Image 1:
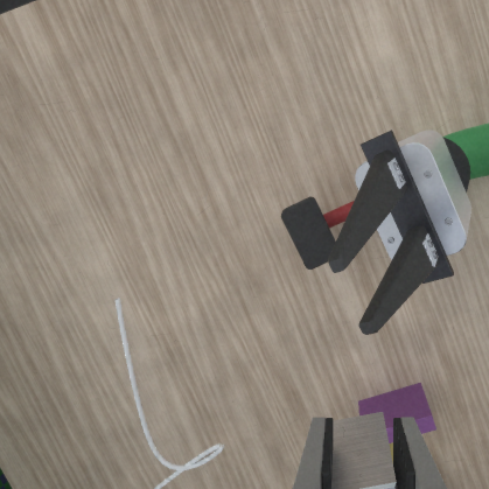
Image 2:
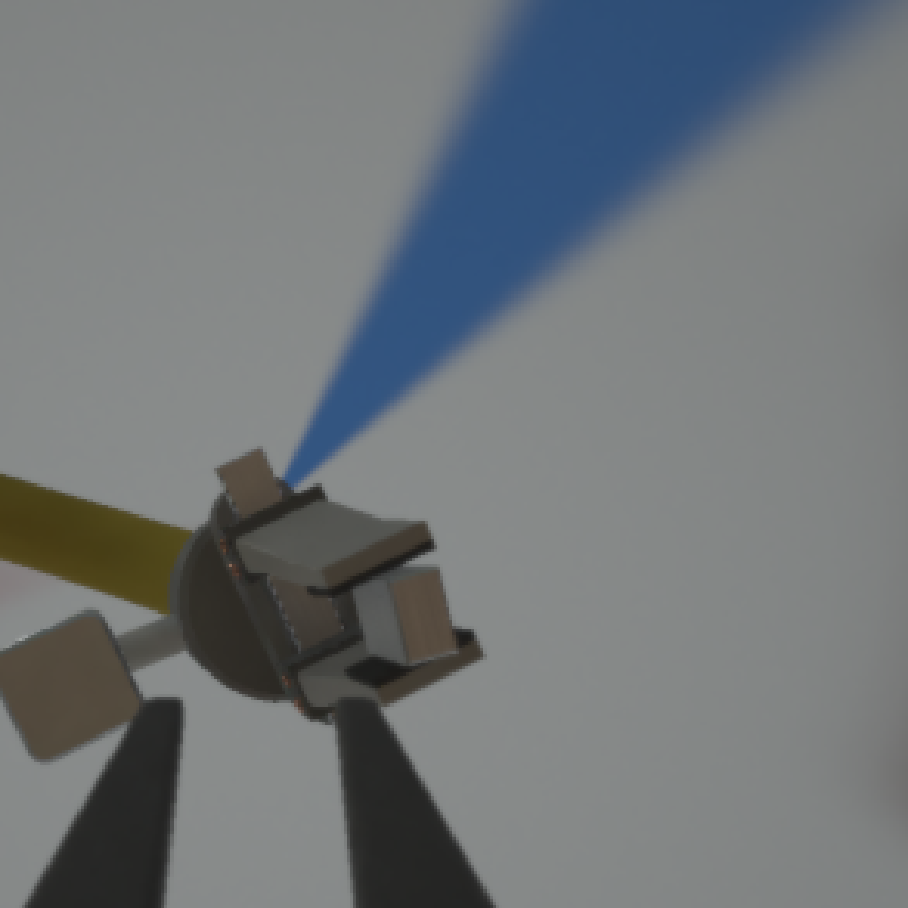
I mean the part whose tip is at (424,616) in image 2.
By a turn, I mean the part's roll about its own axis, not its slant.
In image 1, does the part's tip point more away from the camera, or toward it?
Away
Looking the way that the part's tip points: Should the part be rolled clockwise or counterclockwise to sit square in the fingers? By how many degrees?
10° clockwise
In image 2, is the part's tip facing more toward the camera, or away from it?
Toward
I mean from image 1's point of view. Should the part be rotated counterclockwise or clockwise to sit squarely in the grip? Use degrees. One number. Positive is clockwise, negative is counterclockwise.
+10
